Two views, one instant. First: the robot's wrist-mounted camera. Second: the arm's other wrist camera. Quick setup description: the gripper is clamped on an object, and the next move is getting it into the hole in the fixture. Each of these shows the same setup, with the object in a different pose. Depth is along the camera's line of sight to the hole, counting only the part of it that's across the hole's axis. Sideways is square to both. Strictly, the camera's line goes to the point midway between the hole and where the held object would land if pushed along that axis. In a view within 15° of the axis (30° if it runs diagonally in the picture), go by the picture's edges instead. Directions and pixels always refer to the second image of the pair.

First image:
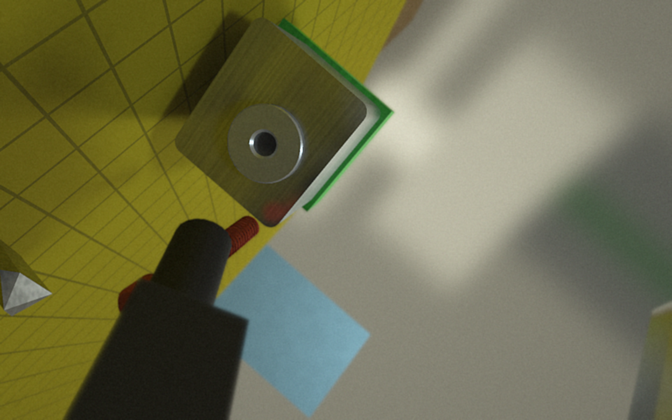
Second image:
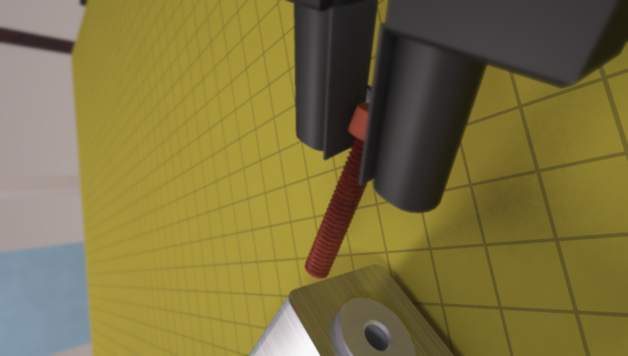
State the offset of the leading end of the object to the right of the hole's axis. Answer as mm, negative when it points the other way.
-19.6
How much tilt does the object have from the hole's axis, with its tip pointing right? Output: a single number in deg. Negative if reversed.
+11
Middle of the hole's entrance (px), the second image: (378, 335)
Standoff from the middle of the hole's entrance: 6.2 mm

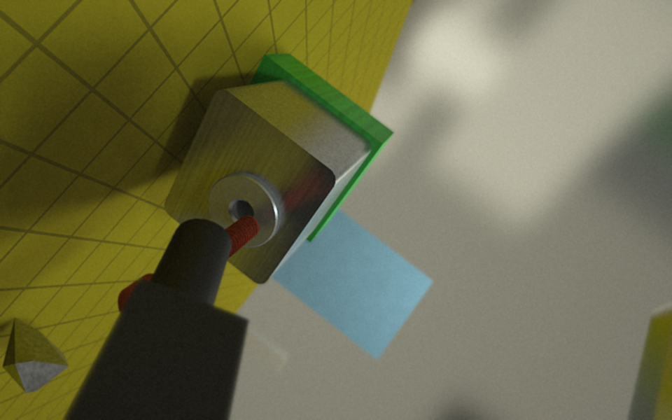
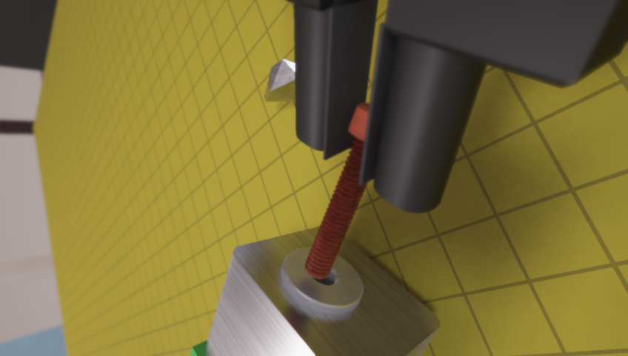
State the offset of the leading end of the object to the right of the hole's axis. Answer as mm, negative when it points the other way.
-2.0
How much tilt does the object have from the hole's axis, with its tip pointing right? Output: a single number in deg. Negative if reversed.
0
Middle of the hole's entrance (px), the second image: (324, 273)
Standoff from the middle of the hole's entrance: 2.8 mm

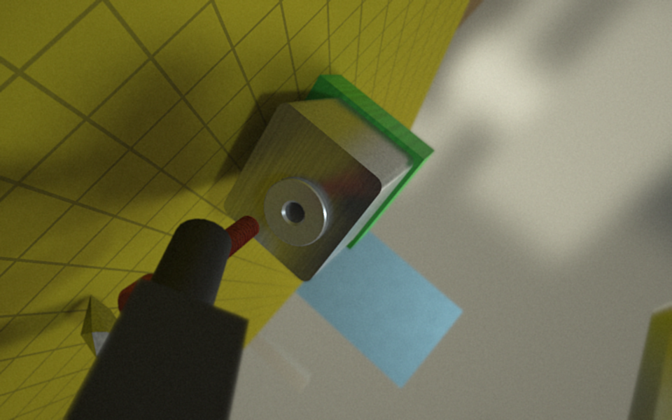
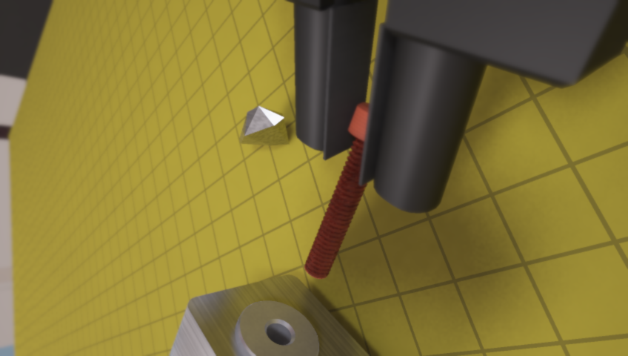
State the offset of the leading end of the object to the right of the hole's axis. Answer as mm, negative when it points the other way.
+1.2
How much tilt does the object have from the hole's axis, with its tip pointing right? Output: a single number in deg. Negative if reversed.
+3
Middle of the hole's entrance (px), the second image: (280, 331)
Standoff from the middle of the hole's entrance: 17.1 mm
